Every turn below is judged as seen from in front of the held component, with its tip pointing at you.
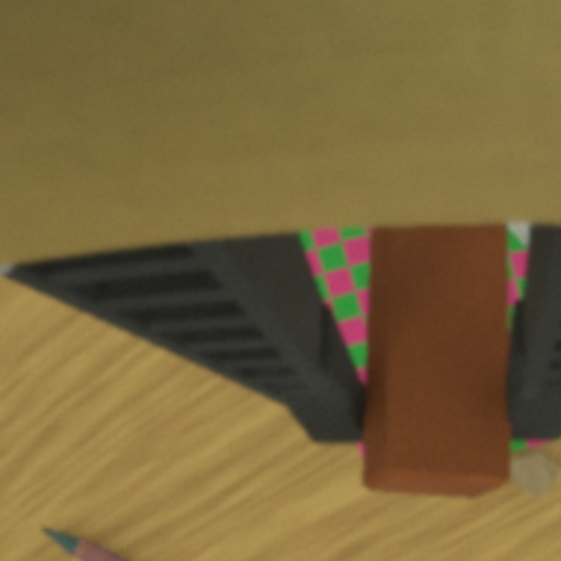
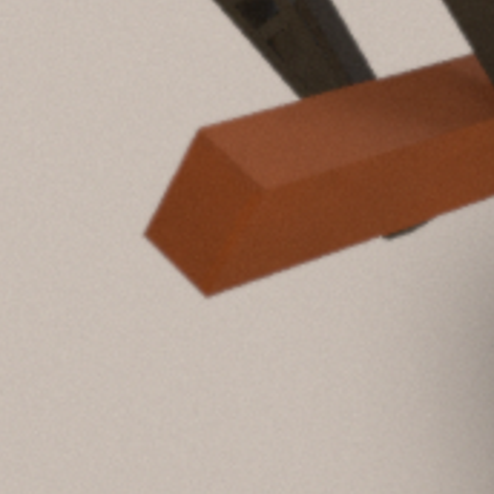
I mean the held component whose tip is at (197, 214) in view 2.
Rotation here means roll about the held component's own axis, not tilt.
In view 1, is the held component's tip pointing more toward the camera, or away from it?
Away
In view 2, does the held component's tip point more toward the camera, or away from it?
Toward
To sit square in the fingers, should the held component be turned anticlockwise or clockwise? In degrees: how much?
22° clockwise
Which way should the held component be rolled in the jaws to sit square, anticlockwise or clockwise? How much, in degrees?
22° clockwise
